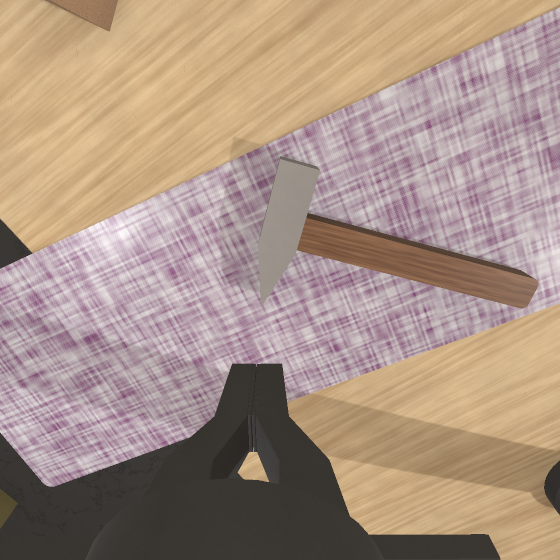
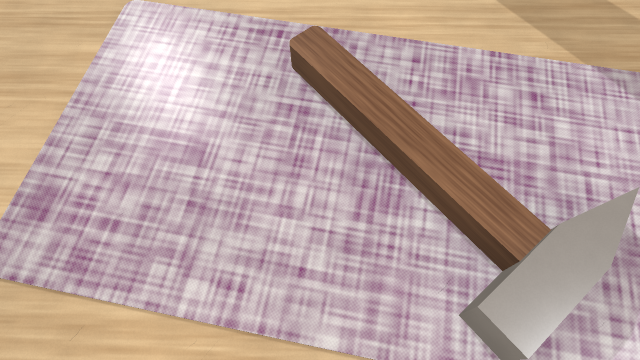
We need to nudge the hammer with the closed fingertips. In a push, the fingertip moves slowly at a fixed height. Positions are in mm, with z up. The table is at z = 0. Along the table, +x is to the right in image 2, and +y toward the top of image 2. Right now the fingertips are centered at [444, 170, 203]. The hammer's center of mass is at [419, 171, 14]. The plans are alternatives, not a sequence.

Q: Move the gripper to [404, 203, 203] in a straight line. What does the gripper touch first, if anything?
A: Nothing

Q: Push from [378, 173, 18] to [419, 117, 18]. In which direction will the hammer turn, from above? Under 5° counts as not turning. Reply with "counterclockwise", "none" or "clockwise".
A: counterclockwise

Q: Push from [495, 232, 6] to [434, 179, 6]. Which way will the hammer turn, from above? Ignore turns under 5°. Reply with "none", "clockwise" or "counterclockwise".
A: clockwise

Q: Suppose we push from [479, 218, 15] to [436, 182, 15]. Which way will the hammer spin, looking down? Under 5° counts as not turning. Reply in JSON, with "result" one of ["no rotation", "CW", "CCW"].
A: {"result": "CW"}

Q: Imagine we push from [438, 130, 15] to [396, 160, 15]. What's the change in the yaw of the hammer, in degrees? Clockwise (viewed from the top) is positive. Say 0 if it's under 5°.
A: 35

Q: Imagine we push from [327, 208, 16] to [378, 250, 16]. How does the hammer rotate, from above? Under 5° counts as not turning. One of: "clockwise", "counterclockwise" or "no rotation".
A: clockwise

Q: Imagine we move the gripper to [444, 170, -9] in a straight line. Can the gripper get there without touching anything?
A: No

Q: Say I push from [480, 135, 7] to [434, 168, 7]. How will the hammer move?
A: It slides, and turns counterclockwise by about 15° (seen from above).

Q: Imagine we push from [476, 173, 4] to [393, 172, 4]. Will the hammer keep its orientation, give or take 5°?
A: No.

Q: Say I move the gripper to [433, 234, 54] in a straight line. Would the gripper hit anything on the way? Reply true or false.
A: false

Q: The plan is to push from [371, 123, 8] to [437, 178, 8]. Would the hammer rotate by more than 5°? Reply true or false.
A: true

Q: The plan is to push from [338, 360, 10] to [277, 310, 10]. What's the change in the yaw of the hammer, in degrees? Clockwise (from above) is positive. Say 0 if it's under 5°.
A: -12
